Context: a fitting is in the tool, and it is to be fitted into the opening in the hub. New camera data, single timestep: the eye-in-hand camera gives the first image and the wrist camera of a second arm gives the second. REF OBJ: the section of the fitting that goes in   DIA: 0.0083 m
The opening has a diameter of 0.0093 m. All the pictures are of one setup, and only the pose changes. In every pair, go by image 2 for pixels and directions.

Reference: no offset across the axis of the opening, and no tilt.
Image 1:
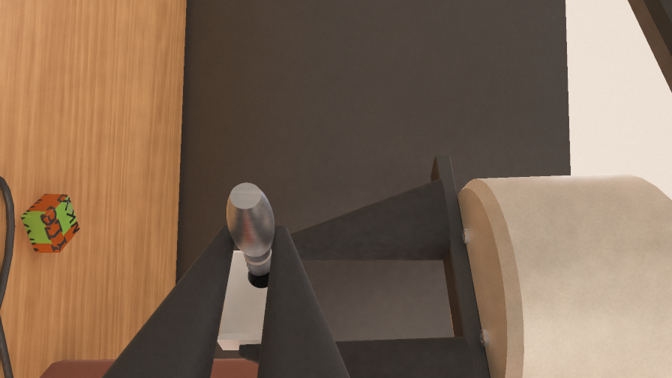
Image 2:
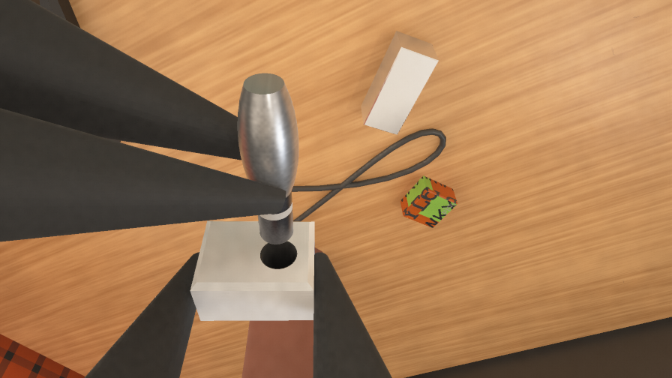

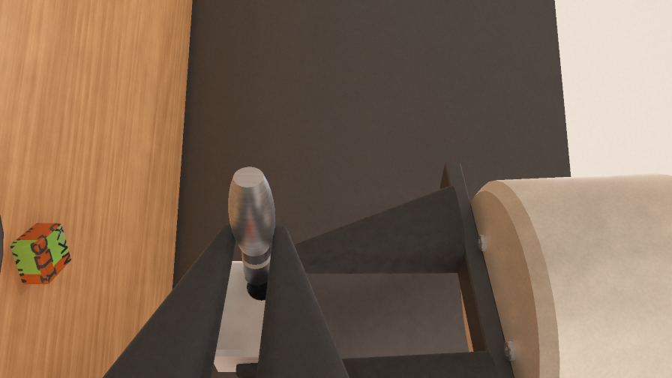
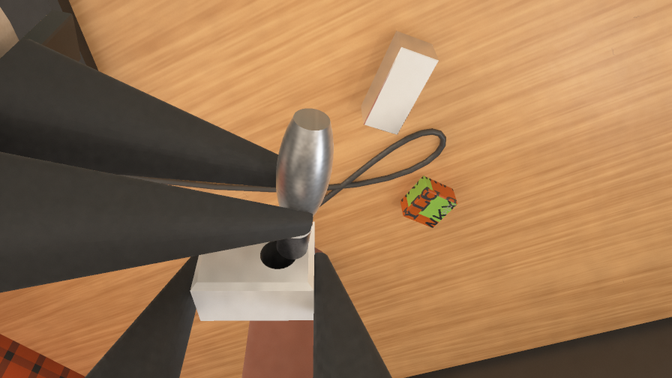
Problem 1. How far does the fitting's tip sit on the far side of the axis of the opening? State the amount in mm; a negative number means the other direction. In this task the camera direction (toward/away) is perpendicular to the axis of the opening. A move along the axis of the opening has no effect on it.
1.3
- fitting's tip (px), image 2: (291, 247)
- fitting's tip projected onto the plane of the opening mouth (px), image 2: (292, 248)
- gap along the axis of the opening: 0.7 mm

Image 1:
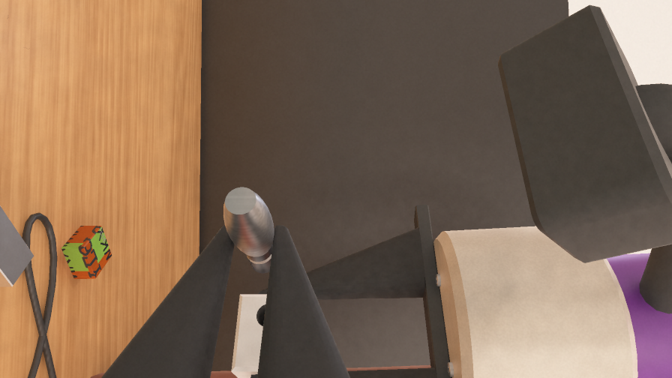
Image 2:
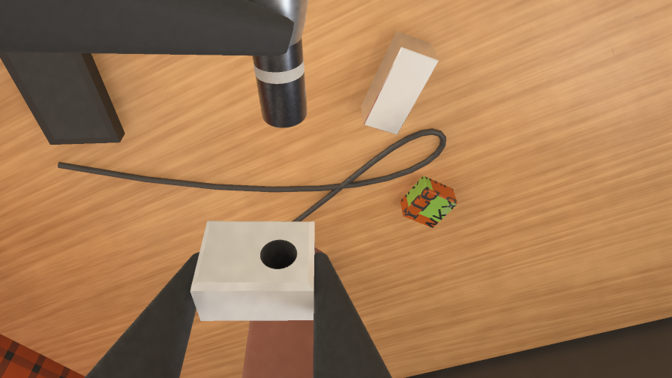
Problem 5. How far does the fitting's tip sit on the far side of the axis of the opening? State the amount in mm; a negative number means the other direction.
-4.2
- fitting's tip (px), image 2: (284, 115)
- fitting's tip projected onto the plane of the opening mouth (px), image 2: (292, 265)
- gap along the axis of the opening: 46.4 mm

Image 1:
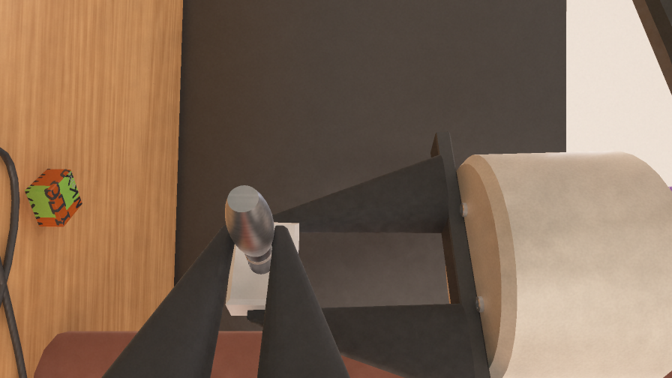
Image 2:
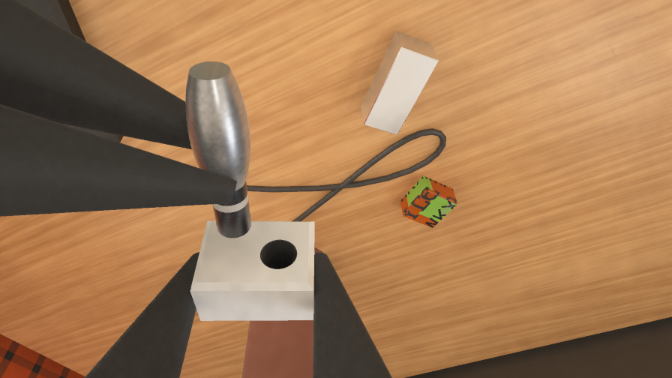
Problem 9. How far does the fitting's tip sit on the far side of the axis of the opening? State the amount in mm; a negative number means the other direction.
3.0
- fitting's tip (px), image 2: (234, 226)
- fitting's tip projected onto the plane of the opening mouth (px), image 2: (239, 251)
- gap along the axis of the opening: 9.9 mm

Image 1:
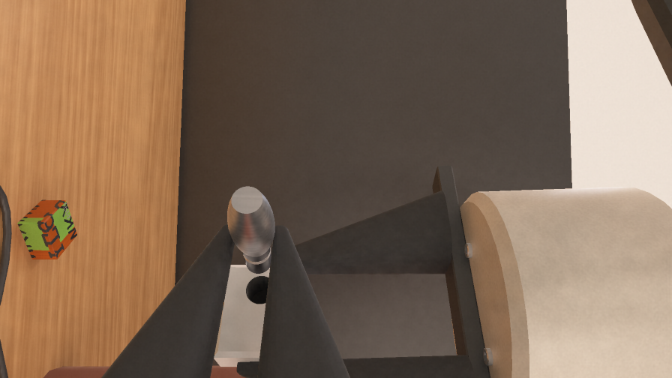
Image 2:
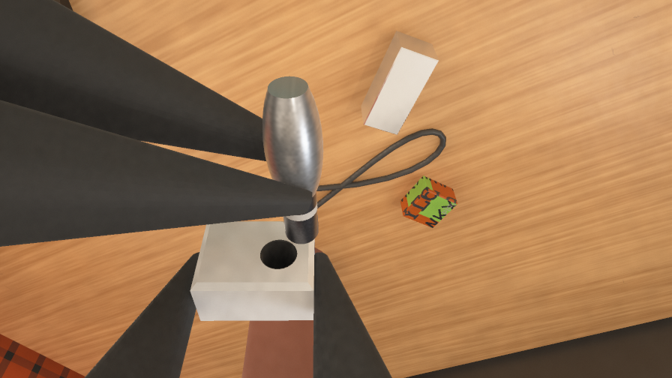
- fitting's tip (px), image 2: (302, 231)
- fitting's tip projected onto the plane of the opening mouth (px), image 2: (302, 252)
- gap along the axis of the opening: 8.6 mm
